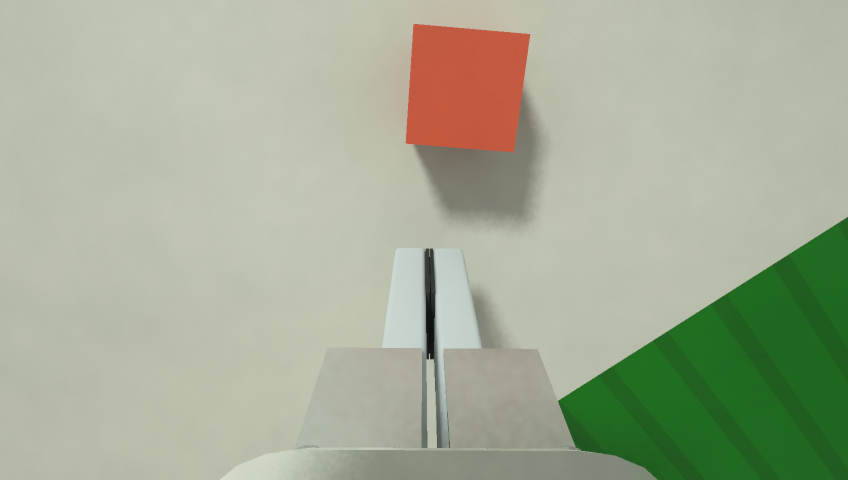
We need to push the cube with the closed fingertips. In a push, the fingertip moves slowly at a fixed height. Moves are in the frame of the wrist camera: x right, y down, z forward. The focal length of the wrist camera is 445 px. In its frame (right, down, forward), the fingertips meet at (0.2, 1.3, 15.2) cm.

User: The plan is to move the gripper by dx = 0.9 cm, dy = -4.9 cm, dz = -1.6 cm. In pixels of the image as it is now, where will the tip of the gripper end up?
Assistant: (459, 124)

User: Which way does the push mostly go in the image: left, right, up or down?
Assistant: up

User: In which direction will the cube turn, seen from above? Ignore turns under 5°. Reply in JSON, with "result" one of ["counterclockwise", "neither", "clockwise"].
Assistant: {"result": "neither"}
